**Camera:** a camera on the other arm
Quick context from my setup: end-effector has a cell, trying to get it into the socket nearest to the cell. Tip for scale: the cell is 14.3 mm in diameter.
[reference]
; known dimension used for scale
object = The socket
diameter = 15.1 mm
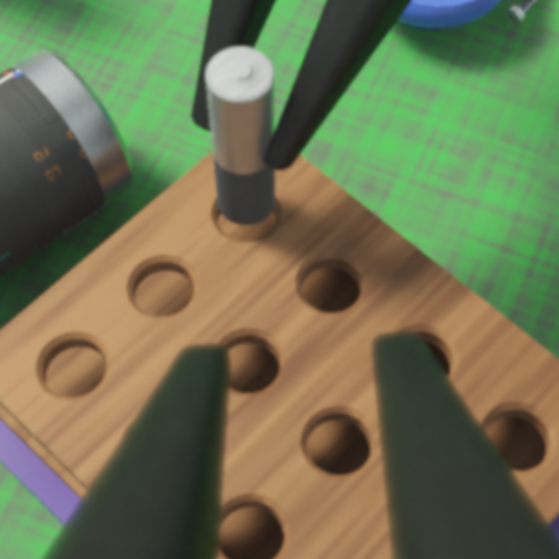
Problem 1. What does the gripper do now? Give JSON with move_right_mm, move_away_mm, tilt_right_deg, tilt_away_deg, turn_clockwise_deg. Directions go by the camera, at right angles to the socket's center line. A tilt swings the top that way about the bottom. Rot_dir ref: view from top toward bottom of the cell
{"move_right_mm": -0.1, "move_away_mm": 0.0, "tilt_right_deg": 0, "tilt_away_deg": 0, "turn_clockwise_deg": 0}
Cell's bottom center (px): (246, 201)
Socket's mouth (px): (246, 212)
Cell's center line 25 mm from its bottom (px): (243, 142)
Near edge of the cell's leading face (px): (247, 226)
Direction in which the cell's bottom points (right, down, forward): [-0.01, 0.45, 0.89]
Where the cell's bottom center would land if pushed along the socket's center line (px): (246, 212)
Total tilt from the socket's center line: 0°
